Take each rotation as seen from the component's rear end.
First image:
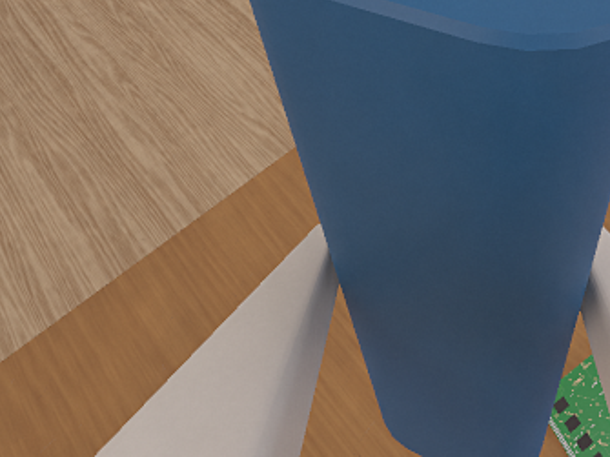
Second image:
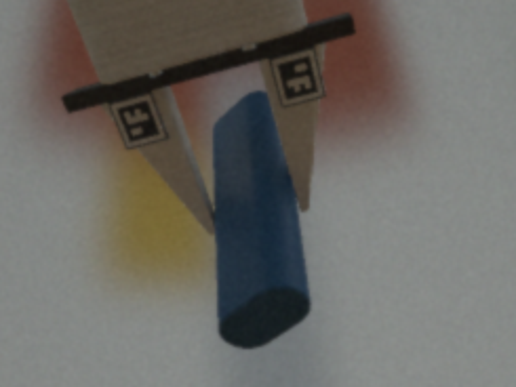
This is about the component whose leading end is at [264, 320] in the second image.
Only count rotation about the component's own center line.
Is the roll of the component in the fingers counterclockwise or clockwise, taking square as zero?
Clockwise
